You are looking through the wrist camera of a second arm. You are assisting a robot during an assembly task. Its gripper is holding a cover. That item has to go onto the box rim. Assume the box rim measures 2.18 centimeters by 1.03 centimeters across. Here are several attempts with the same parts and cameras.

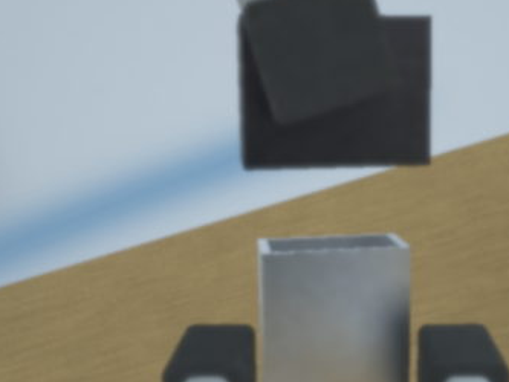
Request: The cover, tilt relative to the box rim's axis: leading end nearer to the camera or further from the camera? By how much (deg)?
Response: 0 degrees
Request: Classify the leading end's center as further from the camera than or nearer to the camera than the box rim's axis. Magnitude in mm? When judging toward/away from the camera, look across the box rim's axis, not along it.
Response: 0.0 mm
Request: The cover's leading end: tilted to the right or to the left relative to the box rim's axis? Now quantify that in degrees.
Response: 0 degrees
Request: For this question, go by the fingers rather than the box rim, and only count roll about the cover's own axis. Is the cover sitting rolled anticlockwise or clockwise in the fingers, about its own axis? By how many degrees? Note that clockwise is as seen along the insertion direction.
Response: 0 degrees
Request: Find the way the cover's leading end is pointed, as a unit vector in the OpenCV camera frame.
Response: [0.01, 0.99, 0.13]

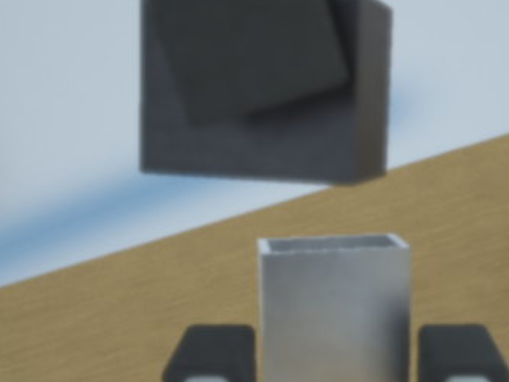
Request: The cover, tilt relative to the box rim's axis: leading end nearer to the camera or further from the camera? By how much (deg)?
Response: nearer, 2 degrees
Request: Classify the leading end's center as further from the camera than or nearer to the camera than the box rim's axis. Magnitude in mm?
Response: nearer, 18.5 mm
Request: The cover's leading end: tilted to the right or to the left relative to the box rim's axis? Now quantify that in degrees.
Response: left, 3 degrees
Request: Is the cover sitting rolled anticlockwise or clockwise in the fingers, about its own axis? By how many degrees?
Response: clockwise, 27 degrees
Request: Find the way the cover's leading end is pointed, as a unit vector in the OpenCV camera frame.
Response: [-0.03, 0.99, 0.10]

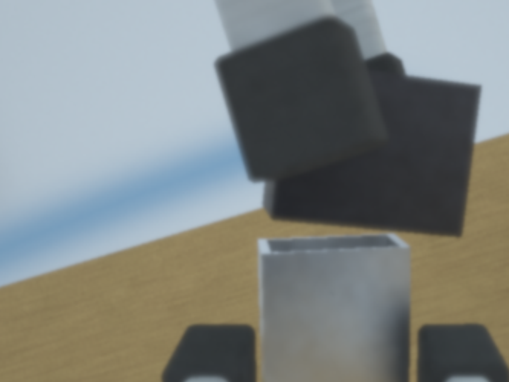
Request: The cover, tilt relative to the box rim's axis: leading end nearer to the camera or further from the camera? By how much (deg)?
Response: nearer, 4 degrees
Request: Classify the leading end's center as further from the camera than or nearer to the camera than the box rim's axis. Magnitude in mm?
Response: nearer, 5.0 mm
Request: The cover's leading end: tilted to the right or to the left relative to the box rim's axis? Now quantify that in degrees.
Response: left, 7 degrees
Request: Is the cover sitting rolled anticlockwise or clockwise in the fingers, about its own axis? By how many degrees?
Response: anticlockwise, 26 degrees
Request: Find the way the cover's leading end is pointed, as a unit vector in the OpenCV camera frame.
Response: [-0.12, 0.99, 0.07]

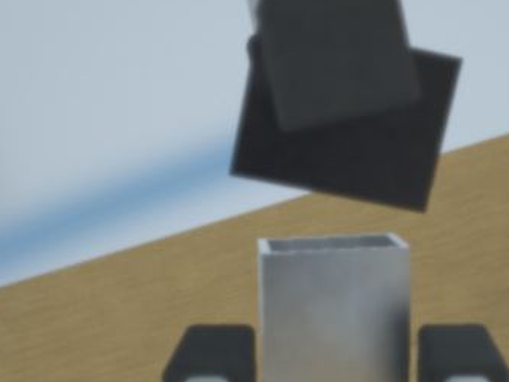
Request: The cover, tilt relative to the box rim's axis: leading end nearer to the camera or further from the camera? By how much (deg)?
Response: further, 3 degrees
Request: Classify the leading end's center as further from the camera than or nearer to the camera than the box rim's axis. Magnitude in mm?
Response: nearer, 6.2 mm
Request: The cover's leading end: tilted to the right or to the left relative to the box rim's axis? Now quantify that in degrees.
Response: left, 13 degrees
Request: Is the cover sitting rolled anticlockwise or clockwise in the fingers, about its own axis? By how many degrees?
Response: clockwise, 3 degrees
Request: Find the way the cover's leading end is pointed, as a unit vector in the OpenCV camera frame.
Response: [-0.21, 0.96, 0.17]

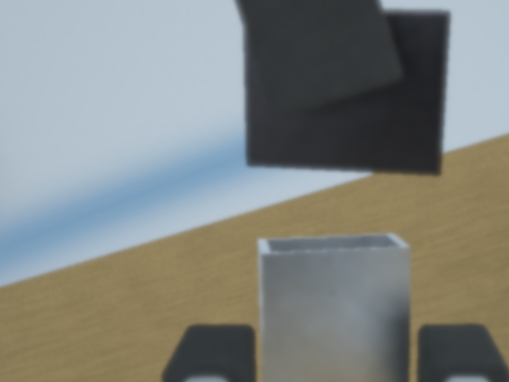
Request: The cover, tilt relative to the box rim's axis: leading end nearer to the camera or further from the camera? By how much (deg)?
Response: further, 9 degrees
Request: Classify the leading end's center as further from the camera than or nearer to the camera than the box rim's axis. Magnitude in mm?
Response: nearer, 3.6 mm
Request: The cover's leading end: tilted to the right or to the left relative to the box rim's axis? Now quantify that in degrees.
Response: left, 1 degree
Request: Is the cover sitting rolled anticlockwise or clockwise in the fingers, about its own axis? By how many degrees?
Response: clockwise, 6 degrees
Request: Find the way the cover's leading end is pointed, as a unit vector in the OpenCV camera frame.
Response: [-0.02, 0.96, 0.28]

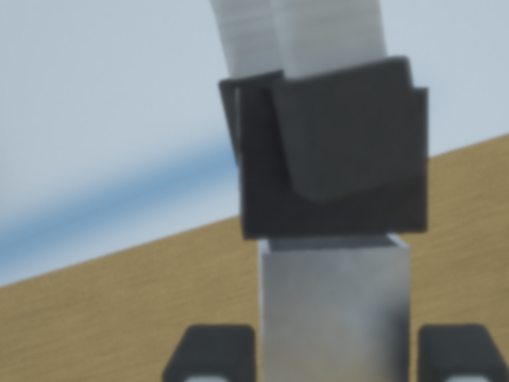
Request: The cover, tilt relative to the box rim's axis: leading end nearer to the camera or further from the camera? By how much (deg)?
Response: 0 degrees
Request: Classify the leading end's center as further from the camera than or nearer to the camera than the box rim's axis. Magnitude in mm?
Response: 0.0 mm
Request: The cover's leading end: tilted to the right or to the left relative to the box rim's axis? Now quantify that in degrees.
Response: 0 degrees
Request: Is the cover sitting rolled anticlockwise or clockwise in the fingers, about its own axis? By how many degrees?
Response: clockwise, 14 degrees
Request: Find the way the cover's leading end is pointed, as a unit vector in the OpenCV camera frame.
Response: [0.01, 0.99, 0.13]

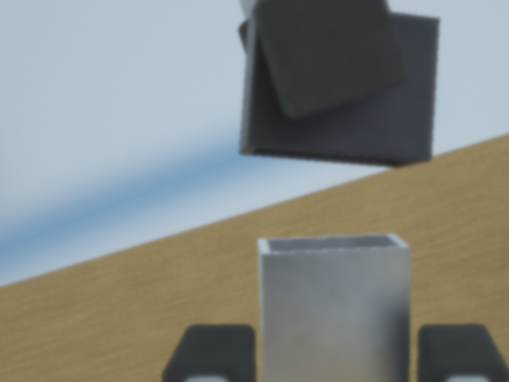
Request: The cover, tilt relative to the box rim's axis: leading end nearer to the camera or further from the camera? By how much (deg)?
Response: nearer, 11 degrees
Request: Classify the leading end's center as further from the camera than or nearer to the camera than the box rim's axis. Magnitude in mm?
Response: further, 0.1 mm
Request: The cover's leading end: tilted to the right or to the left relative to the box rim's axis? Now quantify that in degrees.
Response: left, 4 degrees
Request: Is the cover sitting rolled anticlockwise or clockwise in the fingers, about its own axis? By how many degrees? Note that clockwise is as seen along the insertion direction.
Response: clockwise, 1 degree
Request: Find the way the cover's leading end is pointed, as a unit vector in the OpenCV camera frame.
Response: [-0.07, 1.00, -0.06]

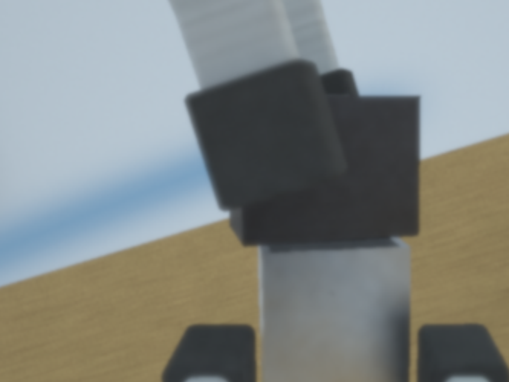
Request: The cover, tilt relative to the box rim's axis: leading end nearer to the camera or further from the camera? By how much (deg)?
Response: 0 degrees
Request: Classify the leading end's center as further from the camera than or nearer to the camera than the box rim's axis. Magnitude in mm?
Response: further, 2.2 mm
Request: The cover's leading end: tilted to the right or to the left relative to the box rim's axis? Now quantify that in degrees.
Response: 0 degrees
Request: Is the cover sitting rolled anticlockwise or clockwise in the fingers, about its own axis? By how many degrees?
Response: anticlockwise, 25 degrees
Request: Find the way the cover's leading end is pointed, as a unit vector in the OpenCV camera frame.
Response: [0.01, 0.99, 0.14]
